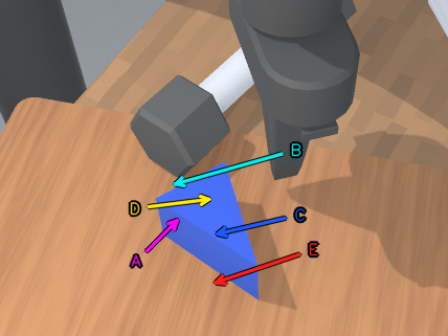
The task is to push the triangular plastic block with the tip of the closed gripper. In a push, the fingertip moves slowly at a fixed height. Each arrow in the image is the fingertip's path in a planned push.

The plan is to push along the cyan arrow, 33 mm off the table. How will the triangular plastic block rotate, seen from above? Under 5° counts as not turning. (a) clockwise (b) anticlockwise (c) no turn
b

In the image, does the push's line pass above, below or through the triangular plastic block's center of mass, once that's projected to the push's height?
Above it

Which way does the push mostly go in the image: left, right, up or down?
left

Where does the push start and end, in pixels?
From (281, 153) to (175, 184)
